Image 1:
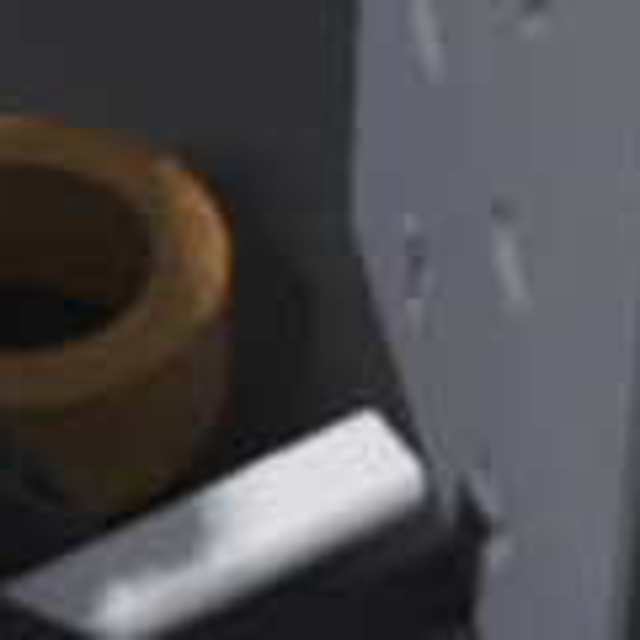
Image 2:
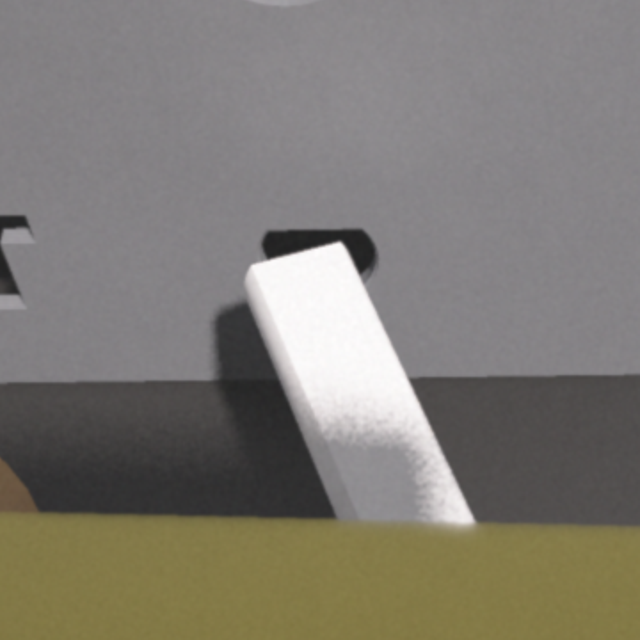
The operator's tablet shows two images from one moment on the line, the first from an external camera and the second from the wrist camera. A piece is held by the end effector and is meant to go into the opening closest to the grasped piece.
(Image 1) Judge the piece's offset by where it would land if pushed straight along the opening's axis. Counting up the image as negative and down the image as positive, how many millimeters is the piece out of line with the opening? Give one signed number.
-5.5 mm

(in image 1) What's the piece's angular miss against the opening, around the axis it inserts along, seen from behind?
3.3 degrees clockwise

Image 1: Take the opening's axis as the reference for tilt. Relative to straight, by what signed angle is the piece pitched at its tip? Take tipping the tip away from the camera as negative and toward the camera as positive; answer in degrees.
-12.0°

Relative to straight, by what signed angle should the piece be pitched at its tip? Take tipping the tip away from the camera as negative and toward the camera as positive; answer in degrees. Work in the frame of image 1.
+12.0°

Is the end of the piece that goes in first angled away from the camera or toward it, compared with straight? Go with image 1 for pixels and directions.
away

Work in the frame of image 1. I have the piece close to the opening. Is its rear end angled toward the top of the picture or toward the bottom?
Bottom

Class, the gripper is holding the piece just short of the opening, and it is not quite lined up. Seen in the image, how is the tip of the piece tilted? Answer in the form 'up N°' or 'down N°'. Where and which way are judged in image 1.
up 18.2°

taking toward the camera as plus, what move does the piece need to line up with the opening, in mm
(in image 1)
-4.5 mm
